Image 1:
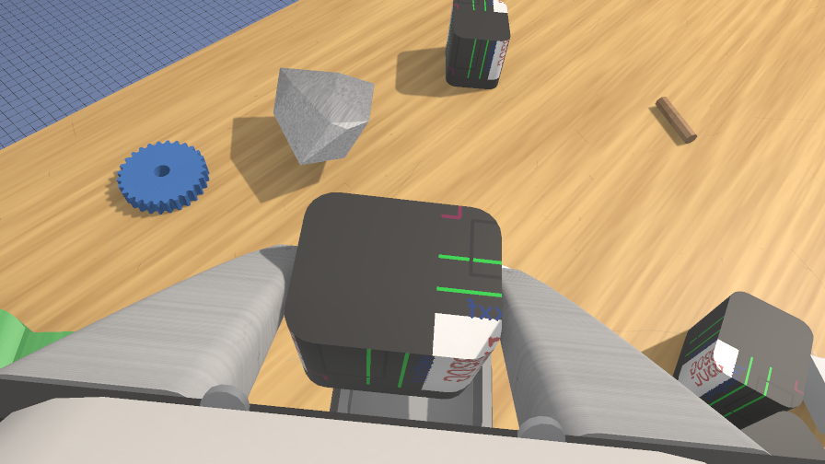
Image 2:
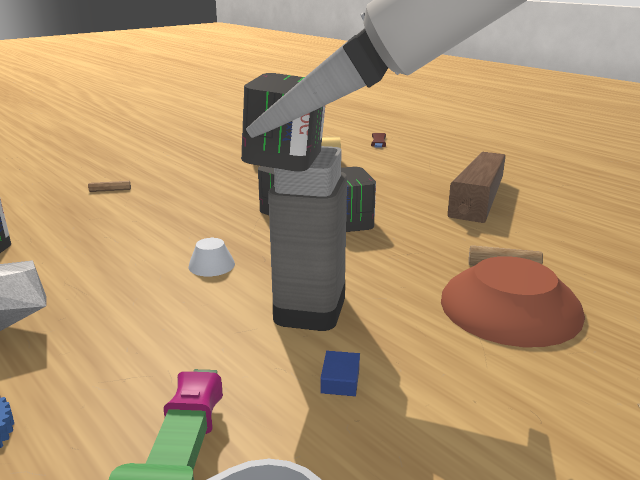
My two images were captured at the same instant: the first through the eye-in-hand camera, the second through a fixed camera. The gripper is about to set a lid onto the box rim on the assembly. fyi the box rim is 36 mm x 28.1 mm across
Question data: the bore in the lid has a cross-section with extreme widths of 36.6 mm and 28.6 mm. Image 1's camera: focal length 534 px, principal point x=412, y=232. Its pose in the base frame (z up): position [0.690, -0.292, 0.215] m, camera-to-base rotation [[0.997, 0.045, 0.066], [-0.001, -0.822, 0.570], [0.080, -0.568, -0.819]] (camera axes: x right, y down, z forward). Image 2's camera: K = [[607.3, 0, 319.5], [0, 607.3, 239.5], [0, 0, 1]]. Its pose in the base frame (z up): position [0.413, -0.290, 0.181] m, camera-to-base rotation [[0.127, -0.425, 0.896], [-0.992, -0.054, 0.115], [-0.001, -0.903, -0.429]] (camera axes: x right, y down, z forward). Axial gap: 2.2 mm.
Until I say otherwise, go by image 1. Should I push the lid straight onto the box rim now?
No. Tilt the lid's top 6 degrees away from the viewer, pivoting on its leading end. Shift the lid 8.6 mm to the right and 10.8 mm toward the viewer. Then guide it straight on.
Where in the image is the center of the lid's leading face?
x=391, y=327
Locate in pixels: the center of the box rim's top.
x=417, y=378
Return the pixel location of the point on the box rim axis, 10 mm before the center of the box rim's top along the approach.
x=421, y=362
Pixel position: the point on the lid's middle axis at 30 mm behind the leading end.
x=397, y=279
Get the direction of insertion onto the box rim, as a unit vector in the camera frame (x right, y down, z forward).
[-0.08, 0.57, 0.82]
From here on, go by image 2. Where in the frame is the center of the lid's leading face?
x=282, y=155
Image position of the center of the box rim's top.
x=308, y=156
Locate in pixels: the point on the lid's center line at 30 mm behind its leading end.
x=287, y=93
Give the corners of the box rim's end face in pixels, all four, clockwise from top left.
x=290, y=144, x=342, y=147, x=329, y=169, x=271, y=165
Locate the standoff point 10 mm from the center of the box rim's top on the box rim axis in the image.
x=308, y=136
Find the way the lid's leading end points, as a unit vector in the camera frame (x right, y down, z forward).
[-0.10, 0.89, 0.44]
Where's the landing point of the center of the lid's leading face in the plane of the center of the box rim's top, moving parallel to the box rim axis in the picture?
x=282, y=159
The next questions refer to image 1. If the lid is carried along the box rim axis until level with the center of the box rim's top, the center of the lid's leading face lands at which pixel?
x=390, y=331
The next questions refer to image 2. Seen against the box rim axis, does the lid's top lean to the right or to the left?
right
